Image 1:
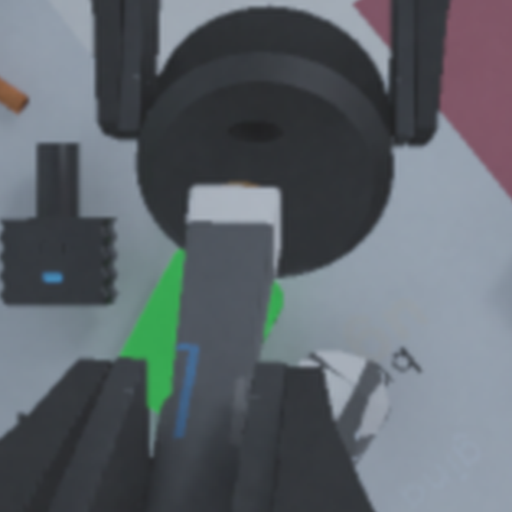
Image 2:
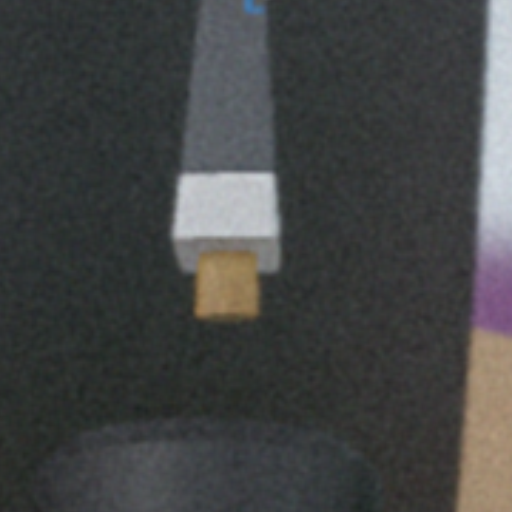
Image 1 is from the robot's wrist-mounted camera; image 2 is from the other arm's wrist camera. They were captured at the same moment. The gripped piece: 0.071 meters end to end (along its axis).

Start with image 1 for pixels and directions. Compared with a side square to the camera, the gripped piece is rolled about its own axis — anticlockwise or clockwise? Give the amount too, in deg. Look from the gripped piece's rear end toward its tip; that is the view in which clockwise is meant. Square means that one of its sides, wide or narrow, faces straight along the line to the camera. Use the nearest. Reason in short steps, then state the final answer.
Across its tip, its midline runs from (215, 190) to (264, 191)
Square to the camera, that would run from (215, 187) to (264, 194)
So it's rolled about 8° anticlockwise
Final answer: 8° anticlockwise

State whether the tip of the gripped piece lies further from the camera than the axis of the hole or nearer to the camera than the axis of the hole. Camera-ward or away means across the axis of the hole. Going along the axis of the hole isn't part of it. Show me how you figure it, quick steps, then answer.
Image 1: tip at (240, 191), hole at (255, 131)
Image 2: tip at (226, 316), hole at (212, 437)
Let g be the gap along the axis, d the offset away from image 1's camera, and s the offset to the right in image 1
s ≈ -0.7 mm
In image 1 it looks 6.0 mm out along the axis: 0.46 g + 0.89 d + 0.01 s = 6.0
In image 2 it looks 9.9 mm out along the axis: 0.97 g - 0.23 d - 0.05 s = 9.9
Solving: g = 10.5 mm, d = 1.3 mm
Final answer: Further
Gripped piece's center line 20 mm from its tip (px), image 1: (223, 308)
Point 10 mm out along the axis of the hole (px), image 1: (249, 177)
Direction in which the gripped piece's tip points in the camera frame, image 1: [0.00, -0.52, 0.85]
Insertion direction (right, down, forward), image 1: [0.00, -0.52, 0.85]
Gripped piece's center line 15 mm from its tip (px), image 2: (230, 155)
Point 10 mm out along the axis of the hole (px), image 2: (214, 316)
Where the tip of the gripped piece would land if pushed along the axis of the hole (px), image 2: (225, 441)
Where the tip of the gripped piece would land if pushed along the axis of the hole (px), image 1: (246, 142)
